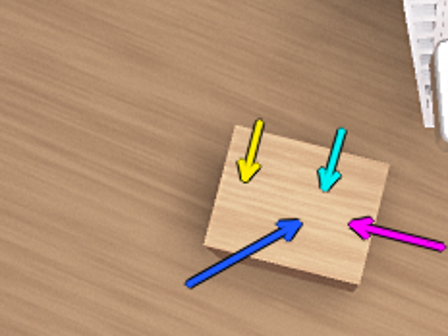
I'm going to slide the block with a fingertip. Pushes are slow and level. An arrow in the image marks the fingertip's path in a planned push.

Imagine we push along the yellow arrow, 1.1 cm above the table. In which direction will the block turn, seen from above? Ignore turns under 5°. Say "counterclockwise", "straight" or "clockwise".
counterclockwise
